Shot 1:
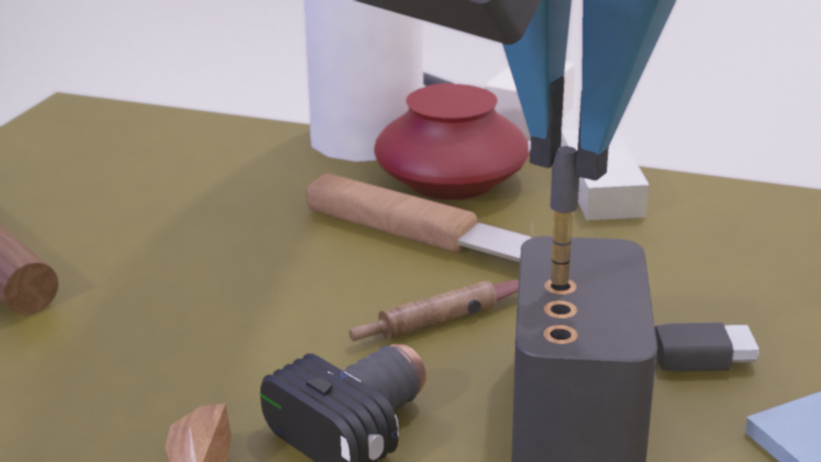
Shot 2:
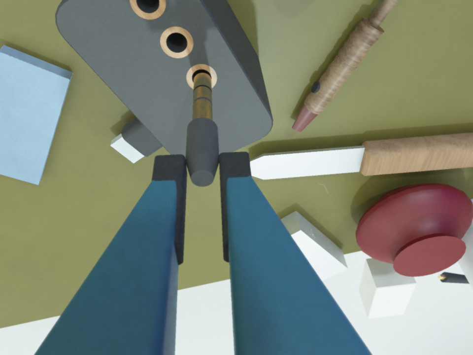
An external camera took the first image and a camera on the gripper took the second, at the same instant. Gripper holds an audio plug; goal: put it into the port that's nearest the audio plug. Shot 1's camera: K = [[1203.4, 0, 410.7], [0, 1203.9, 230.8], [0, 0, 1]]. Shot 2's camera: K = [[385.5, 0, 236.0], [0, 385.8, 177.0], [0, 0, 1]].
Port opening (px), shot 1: (560, 286)
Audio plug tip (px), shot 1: (559, 282)
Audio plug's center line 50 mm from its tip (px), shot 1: (566, 152)
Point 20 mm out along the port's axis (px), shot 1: (563, 235)
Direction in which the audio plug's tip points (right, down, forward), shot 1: [0.01, 0.88, 0.48]
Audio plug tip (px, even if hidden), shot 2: (202, 79)
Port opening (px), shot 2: (201, 78)
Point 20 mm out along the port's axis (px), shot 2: (202, 109)
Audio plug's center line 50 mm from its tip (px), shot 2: (202, 175)
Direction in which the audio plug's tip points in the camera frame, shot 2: [-0.06, -0.69, 0.72]
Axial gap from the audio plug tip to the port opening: 1 mm
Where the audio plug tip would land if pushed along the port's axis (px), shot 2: (202, 77)
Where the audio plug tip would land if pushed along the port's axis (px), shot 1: (559, 286)

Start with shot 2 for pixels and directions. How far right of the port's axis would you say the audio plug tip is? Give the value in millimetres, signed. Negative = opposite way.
0

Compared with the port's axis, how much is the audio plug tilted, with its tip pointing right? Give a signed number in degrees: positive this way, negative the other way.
0
